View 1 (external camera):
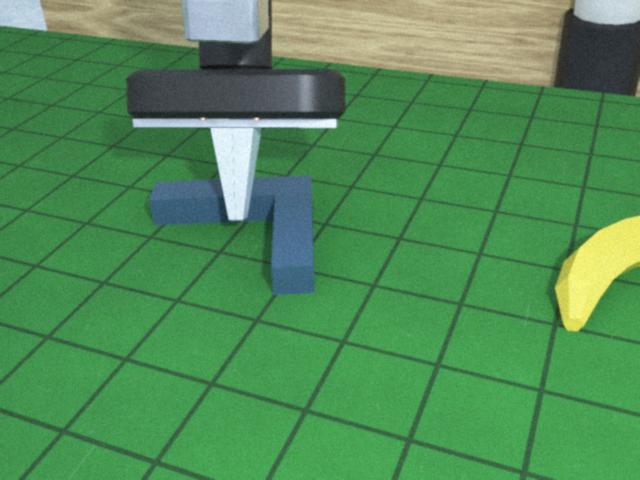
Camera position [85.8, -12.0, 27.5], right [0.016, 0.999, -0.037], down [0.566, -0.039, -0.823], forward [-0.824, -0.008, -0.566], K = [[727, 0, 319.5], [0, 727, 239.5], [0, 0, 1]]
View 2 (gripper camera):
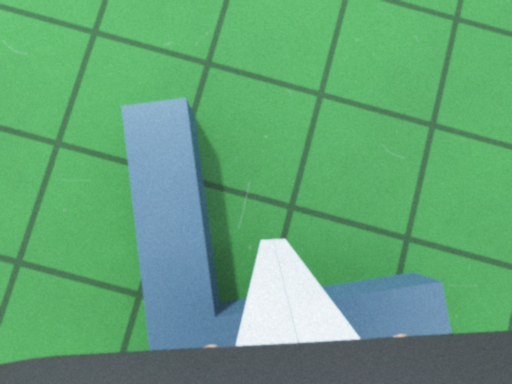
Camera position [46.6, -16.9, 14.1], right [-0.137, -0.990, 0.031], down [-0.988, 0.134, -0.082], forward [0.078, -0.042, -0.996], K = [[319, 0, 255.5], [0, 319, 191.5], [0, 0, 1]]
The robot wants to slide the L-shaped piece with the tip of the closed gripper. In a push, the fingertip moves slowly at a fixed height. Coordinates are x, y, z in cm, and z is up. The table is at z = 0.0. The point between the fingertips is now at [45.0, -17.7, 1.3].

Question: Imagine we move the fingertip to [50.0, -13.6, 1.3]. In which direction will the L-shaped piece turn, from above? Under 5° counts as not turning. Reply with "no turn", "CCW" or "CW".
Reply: CCW

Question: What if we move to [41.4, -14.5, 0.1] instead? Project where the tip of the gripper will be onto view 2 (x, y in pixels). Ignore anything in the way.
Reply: [207, 349]

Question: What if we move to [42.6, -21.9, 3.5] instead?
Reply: [415, 317]
